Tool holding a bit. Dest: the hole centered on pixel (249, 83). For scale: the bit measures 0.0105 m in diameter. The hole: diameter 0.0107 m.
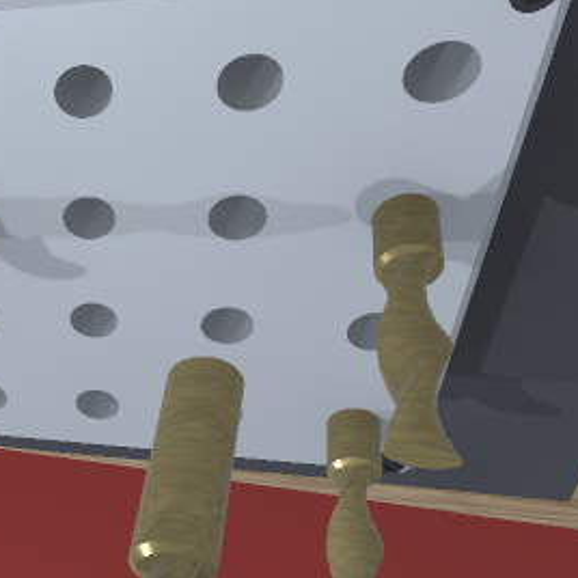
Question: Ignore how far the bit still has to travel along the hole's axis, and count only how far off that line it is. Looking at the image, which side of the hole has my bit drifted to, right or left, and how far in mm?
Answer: Left, 1.5 mm

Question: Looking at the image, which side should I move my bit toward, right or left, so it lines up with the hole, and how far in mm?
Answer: Right, 1.5 mm

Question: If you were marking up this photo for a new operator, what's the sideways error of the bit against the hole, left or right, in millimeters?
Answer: Left, 1.5 mm

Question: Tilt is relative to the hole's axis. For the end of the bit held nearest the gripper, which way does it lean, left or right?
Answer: left

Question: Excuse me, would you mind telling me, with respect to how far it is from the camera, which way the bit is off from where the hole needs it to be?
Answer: Too far from the camera

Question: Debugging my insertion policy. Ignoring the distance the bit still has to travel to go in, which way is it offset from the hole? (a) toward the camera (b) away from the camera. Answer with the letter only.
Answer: b

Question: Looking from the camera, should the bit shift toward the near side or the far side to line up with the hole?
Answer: Near side
